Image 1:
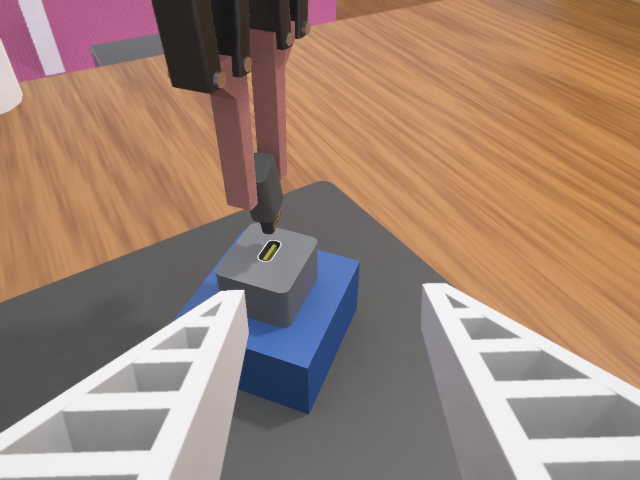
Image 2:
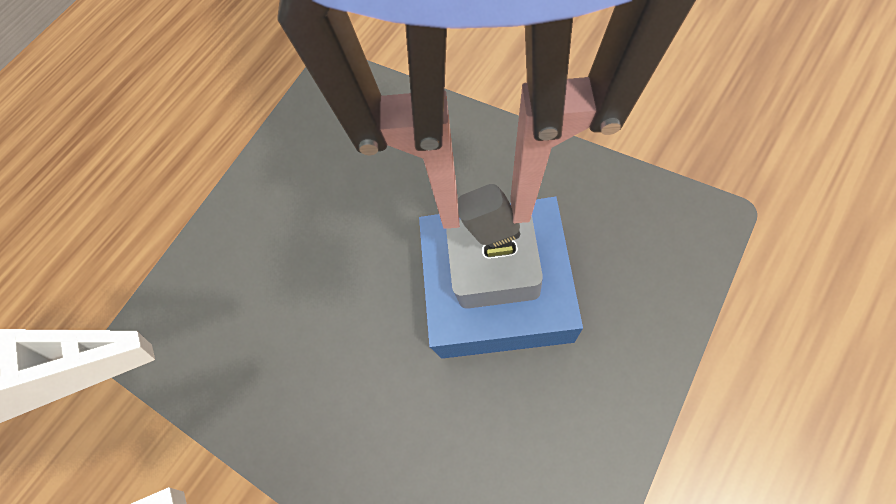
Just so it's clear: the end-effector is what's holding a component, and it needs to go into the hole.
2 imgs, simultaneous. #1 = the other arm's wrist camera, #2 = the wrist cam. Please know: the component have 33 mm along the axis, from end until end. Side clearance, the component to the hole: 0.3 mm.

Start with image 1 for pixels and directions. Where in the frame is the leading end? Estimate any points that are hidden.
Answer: x=271, y=222

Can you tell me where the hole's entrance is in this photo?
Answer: x=269, y=250

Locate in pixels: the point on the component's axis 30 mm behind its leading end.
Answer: x=258, y=173

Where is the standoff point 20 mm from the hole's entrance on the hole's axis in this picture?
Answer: x=266, y=215

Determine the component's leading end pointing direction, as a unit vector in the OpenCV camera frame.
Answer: [0.09, 0.60, 0.80]

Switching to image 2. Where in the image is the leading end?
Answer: x=503, y=237

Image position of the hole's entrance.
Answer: x=499, y=249

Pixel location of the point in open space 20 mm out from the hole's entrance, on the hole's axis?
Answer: x=497, y=230

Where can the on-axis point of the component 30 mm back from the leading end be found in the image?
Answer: x=481, y=206

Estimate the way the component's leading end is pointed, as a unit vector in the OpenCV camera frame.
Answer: [0.36, 0.32, 0.88]

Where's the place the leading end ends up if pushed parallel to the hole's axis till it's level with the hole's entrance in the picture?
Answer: x=505, y=250

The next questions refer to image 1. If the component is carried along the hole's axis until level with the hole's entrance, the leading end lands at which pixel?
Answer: x=273, y=248

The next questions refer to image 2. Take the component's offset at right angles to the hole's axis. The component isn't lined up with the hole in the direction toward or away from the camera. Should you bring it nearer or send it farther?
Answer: Farther

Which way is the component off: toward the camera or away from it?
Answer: Toward the camera, 1.0 mm.

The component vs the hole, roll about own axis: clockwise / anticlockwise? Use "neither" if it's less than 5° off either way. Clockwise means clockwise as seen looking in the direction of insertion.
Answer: anticlockwise

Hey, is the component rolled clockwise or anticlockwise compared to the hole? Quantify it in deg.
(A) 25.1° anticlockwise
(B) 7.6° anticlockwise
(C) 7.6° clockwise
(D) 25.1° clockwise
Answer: B

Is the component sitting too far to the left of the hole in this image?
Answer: No

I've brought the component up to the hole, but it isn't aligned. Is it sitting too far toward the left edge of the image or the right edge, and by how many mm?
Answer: The right edge, 2.2 mm

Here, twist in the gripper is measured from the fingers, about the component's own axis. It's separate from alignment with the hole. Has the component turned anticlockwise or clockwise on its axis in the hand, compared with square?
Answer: anticlockwise

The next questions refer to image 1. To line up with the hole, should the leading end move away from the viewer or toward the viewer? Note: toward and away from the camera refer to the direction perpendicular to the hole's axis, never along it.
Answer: toward

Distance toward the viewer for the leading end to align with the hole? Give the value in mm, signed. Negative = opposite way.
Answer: +1.4

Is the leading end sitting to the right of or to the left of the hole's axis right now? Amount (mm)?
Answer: right, 2.0 mm

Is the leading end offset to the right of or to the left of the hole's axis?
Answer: right
